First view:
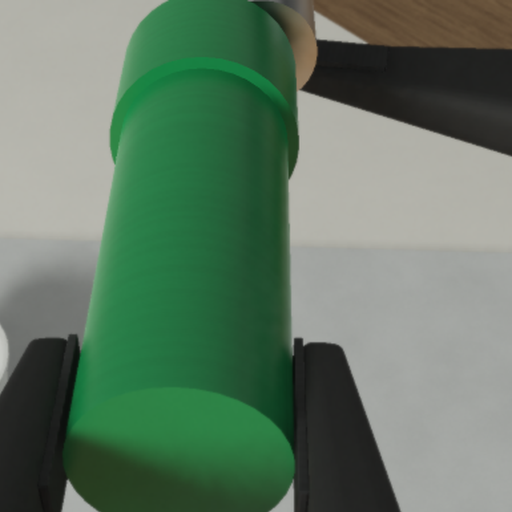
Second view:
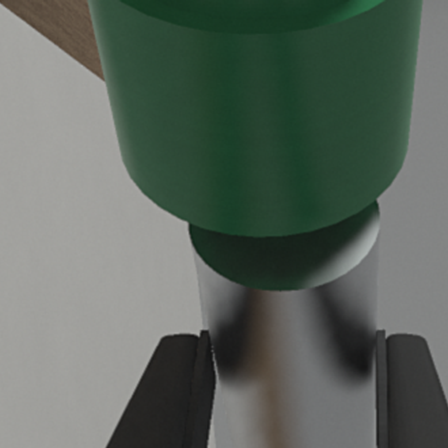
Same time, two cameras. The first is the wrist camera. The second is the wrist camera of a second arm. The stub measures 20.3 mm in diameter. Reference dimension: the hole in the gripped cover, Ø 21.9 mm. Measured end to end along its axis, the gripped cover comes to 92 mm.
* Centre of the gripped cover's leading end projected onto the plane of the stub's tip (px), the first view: (210, 65)
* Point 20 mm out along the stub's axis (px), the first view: (260, 115)

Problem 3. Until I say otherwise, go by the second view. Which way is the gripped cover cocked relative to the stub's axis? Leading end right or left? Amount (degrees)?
2° left
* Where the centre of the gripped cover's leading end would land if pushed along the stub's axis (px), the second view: (267, 156)
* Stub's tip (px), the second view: (284, 216)
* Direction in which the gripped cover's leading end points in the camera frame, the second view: [-0.03, 0.55, 0.83]
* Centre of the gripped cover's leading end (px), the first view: (209, 75)
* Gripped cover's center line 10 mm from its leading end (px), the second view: (260, 53)

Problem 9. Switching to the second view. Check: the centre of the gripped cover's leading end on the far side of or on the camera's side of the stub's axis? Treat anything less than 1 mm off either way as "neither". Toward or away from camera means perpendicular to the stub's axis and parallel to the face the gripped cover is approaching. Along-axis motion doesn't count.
Far side

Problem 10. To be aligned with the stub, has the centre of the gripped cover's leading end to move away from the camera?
No

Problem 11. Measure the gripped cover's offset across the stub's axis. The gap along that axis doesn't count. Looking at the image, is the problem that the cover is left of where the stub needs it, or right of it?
It's left of it.

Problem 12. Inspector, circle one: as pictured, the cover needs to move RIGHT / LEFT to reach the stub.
Right
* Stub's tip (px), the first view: (260, 54)
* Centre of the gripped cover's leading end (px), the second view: (265, 131)
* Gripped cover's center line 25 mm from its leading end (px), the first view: (203, 151)

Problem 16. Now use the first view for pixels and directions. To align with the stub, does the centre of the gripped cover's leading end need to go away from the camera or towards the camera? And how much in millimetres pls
2 mm towards

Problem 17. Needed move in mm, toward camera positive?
2 mm
